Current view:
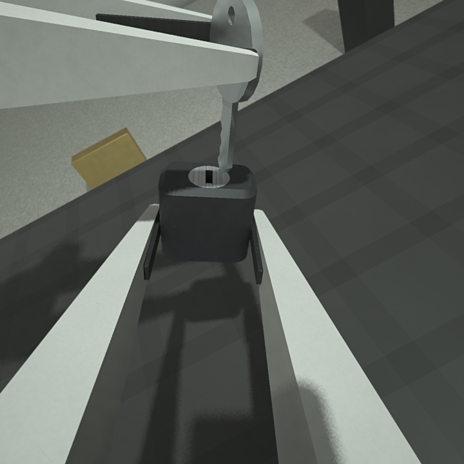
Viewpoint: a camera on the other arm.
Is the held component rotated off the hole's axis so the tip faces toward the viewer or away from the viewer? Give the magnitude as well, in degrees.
0 degrees
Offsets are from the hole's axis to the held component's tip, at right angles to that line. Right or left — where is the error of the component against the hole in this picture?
Right
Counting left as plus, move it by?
4.6 mm
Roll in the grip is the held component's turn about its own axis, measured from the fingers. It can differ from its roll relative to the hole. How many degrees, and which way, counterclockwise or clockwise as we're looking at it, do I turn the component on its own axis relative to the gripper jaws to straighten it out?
19 degrees clockwise
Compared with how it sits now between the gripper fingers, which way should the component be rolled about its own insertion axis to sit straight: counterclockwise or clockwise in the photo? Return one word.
clockwise
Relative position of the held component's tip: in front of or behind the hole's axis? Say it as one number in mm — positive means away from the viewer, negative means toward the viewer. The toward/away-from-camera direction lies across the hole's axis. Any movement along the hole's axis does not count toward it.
0.6
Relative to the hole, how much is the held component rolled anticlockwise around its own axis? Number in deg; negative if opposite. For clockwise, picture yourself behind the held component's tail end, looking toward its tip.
23
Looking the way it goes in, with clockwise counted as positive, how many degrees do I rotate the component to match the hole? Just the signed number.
+23
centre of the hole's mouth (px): [209, 176]
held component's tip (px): [223, 170]
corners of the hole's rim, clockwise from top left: [205, 170], [212, 170], [212, 183], [205, 183]
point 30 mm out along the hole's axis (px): [214, 82]
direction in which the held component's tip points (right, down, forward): [-0.09, 0.76, 0.65]
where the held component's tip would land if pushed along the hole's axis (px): [223, 176]
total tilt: 0 degrees
